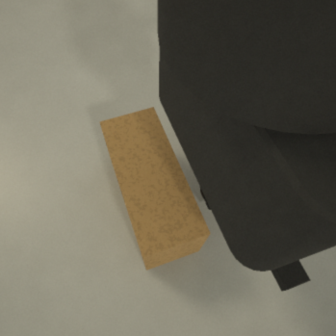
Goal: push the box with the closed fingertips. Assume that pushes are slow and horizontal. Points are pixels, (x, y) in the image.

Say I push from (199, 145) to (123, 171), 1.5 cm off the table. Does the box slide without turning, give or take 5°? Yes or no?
No
